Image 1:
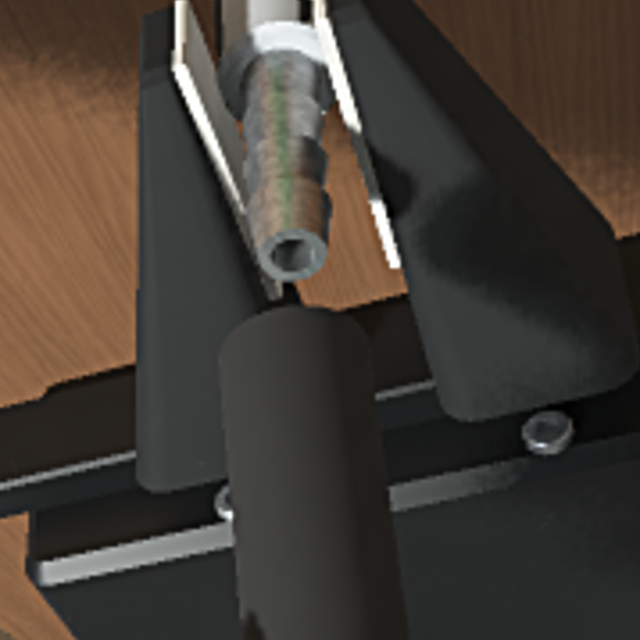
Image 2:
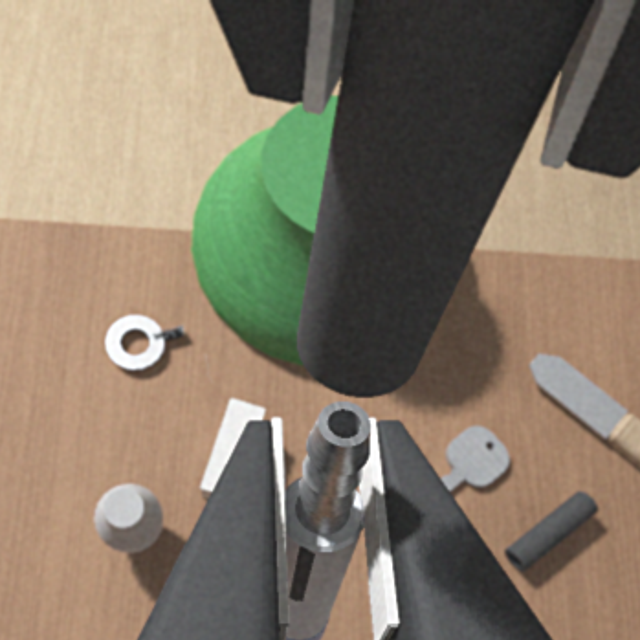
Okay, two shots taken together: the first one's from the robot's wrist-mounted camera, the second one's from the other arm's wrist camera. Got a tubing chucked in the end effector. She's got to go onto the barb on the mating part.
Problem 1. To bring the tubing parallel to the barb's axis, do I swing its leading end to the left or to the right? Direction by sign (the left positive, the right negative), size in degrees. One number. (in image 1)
-2

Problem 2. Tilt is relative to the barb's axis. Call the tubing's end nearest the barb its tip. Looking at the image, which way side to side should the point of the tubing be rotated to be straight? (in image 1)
Right

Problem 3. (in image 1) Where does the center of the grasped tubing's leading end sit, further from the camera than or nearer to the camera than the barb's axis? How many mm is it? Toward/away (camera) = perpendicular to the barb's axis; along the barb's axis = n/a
1.4 mm nearer

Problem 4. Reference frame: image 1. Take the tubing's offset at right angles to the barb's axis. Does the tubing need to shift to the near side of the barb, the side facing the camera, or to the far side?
far

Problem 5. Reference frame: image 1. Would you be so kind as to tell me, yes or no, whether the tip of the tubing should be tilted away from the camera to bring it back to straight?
Yes

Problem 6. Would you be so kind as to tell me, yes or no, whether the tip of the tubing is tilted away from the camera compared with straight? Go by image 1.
No
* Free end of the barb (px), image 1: [292, 255]
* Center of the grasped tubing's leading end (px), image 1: [293, 351]
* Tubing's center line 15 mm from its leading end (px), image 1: [311, 515]
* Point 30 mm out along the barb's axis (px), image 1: [313, 547]
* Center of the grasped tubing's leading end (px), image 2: [358, 344]
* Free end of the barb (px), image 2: [344, 423]
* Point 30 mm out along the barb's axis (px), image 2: [398, 209]
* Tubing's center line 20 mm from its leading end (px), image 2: [406, 194]
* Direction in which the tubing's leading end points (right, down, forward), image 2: [-0.02, 0.40, 0.92]
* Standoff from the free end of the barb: 12.0 mm
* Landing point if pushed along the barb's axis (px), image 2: [342, 412]
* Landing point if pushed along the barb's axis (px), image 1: [285, 243]
